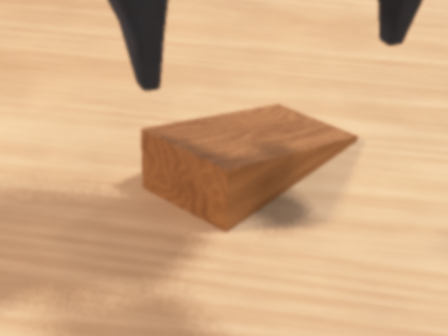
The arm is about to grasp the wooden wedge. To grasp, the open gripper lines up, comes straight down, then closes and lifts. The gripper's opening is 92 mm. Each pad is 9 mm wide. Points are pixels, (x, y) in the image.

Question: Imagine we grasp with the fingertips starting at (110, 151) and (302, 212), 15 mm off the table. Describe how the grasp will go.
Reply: It's held firmly, and lifts cleanly.
